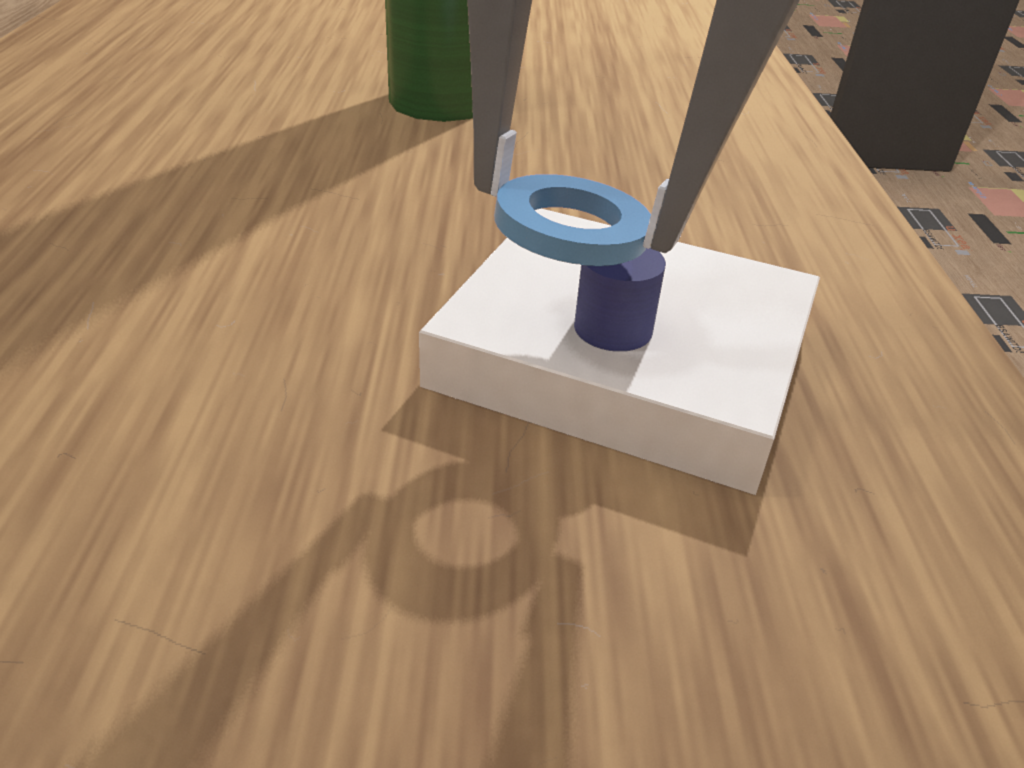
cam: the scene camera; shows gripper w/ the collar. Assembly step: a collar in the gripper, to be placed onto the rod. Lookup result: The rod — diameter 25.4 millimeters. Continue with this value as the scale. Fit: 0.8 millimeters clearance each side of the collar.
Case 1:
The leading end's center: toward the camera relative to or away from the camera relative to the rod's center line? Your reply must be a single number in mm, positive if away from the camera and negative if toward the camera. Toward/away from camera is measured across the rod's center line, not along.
-6.4
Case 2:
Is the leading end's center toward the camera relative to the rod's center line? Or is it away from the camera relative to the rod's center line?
toward
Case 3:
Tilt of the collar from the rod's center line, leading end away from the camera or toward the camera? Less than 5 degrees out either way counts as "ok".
ok
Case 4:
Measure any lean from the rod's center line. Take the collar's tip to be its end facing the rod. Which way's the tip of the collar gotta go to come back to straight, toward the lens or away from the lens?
Away
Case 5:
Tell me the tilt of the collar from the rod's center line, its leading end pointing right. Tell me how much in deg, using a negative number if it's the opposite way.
-5
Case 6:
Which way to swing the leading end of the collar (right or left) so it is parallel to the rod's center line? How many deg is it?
right, 5 degrees
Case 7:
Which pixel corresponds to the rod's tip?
[623, 258]
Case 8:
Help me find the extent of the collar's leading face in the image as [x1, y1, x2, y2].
[494, 194, 646, 266]
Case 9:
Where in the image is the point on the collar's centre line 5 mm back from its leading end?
[574, 212]
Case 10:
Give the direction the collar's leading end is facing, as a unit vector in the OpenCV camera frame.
[-0.15, 0.80, 0.58]
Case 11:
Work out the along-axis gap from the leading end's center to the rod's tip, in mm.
11.7 mm
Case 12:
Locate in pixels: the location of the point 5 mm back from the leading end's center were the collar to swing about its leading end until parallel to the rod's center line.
[572, 212]
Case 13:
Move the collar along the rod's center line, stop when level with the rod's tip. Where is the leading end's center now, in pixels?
[567, 263]
